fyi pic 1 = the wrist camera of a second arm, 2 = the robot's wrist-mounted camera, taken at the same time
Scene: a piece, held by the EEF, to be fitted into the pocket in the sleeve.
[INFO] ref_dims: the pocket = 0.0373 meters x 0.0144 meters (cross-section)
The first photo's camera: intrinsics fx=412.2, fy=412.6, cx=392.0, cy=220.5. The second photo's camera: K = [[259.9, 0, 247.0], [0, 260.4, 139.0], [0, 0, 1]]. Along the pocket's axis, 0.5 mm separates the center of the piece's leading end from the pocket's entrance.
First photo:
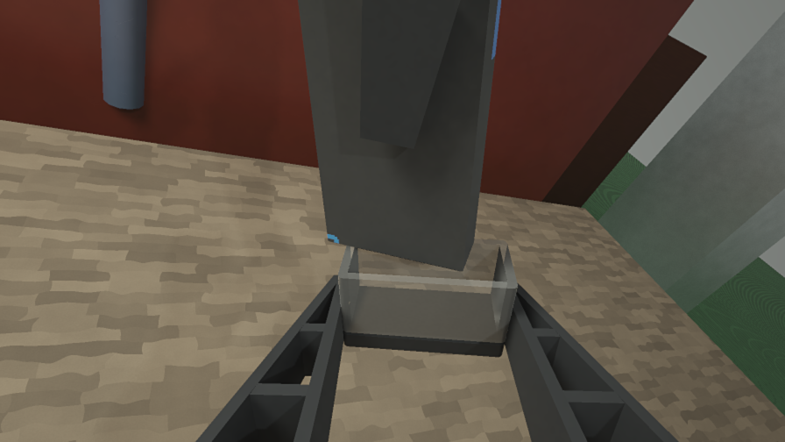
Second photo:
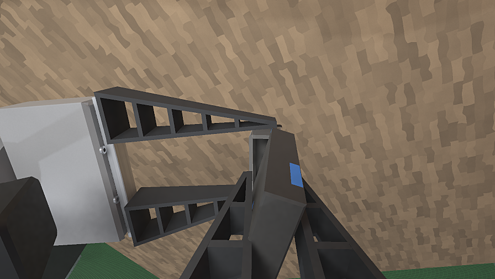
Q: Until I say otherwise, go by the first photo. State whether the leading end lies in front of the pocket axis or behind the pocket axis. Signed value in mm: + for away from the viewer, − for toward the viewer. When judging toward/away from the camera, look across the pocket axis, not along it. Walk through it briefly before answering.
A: The first photo: leading end at (400,243), pocket at (427,258)
The second photo: leading end at (273,158), pocket at (265,169)
Let g be the gap along the axis, d the offset away from the first photo's camera, and s the offset to the right in the first photo
s ≈ -6.8 mm
In the first photo it looks 3.2 mm out along the axis: 0.79 g + 0.62 d + 0.03 s = 3.2
In the second photo it looks 3.9 mm across the axis (right is positive): 0.99 d + 0.13 s = 3.9
Solving: g = 0.5 mm, d = 4.8 mm
Answer: 4.8

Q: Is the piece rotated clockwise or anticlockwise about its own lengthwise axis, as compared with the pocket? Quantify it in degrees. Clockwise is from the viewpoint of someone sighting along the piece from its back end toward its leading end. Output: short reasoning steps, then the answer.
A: Across its leading end, its midline runs from (342,231) to (465,257)
Matched to the pocket, that would run from (335,241) to (466,246)
So it's rolled about 16° clockwise
Answer: clockwise, 16°

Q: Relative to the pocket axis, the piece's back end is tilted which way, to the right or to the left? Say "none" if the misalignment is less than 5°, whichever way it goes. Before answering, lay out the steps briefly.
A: Leading end at (400,243)
20 mm back along its center line: (400,174)
If it were straight, that would be at (401,174)
The difference has a component of 1.8 px to the left
At about 4.31 px/mm, that's 1.8 / 4.31 = 0.4 mm
Its back end leans asin(0.4 / 20) = 1° that way, so its leading end points to the right
Answer: none

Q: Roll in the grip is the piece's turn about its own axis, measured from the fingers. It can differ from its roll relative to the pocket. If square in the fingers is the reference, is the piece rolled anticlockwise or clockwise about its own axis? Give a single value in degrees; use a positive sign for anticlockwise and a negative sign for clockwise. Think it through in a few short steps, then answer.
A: Across its leading end, its midline runs from (342,231) to (465,257)
Square in the fingers, that would run from (336,240) to (466,246)
So it's rolled about 16° clockwise
Answer: -16
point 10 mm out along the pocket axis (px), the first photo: (429,224)
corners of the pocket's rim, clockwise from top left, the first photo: (357,237), (499,244), (507,282), (347,272)
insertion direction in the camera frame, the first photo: [0.00, 0.84, 0.55]
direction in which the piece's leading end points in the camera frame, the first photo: [0.02, 0.84, 0.55]
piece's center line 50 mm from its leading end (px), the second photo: (270,205)
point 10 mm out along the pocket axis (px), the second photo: (264,176)
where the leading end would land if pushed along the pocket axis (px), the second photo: (273,158)
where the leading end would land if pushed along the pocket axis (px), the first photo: (400,245)

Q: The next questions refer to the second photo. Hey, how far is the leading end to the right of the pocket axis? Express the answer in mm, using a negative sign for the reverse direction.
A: 4.1
